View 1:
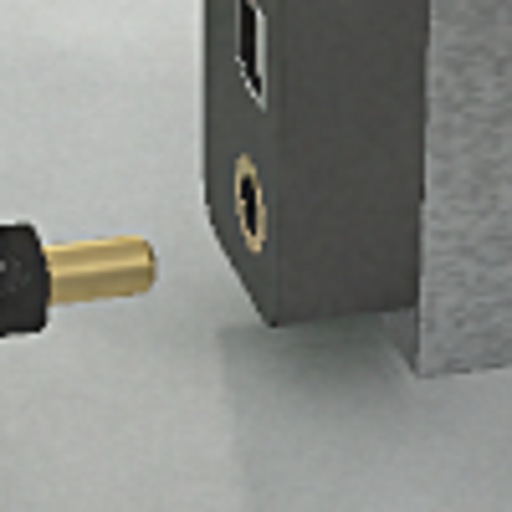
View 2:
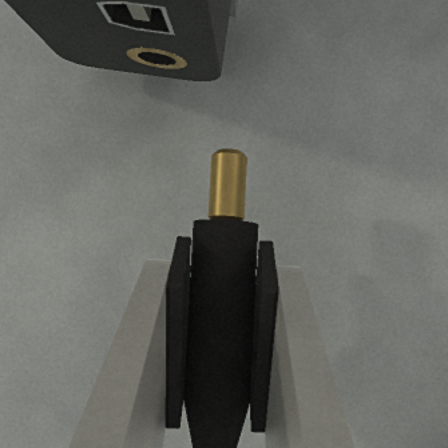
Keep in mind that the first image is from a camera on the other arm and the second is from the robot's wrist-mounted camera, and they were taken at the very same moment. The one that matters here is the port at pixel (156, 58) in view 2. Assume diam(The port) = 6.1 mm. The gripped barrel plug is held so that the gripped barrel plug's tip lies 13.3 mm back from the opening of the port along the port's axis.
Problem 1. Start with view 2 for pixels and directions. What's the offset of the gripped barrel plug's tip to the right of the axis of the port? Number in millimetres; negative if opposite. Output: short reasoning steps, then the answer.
Leading end at (229, 151), port at (156, 58)
Gap along the axis ≈ 13.3 mm
Pushed straight in, it lands at (242, 64)
Its miss has a component of 85.1 px right
Scale that way ≈ 6.53 px/mm
Offset = 85.1 / 6.53 = 13.0 mm
Final answer: +13.0
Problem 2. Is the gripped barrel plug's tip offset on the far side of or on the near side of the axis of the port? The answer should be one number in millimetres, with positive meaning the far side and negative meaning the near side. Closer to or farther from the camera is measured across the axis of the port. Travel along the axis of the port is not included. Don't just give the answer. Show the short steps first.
View 2: leading end at (229, 151), port at (156, 58)
View 1: leading end at (149, 263), port at (249, 203)
Let g be the gap along the axis, d the offset away from view 2's camera, and s the offset to the right in view 2
s ≈ 13.0 mm
In view 2 it looks 11.3 mm out along the axis: 0.96 g + 0.28 d - 0.02 s = 11.3
In view 1 it looks 4.2 mm across the axis (down is positive): 0.81 d + 0.59 s = 4.2
Solving: g = 13.3 mm, d = -4.3 mm
Final answer: -4.3
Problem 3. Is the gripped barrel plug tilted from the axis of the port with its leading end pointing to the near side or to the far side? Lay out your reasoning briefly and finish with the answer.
If it were straight, the gripped barrel plug would be seen about 81° from end-on
It's seen about 77° from end-on
Its tail end leans 81 - 77 = 4° to the near side, so its leading end points to the far side
Final answer: Far side
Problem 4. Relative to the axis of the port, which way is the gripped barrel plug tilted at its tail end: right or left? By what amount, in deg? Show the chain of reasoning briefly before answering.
Leading end at (229, 151)
30 mm back along its center line: (219, 349)
If it were straight, that would be at (201, 345)
The difference has a component of 16.8 px right
At about 6.6 px/mm, that's 16.8 / 6.6 = 2.5 mm
Its tail end leans asin(2.5 / 30) = 5° that way, so its leading end points left
Final answer: Right, 5°
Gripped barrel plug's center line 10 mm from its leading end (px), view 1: (43, 276)
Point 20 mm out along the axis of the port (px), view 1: (46, 230)
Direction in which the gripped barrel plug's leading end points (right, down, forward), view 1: [0.92, -0.10, 0.38]
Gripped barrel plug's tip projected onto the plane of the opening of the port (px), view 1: (289, 244)
